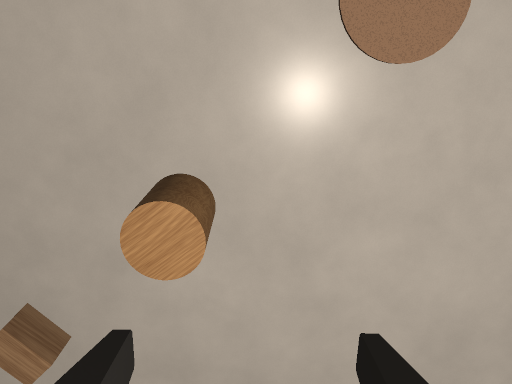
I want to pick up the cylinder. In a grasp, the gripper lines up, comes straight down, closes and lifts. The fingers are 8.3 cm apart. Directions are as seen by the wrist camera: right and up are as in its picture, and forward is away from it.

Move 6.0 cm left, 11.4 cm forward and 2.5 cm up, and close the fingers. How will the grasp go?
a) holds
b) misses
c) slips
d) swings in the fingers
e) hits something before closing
a

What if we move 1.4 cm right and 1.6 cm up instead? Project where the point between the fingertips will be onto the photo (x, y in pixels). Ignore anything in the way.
[282, 306]

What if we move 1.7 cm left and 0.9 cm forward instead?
[203, 340]
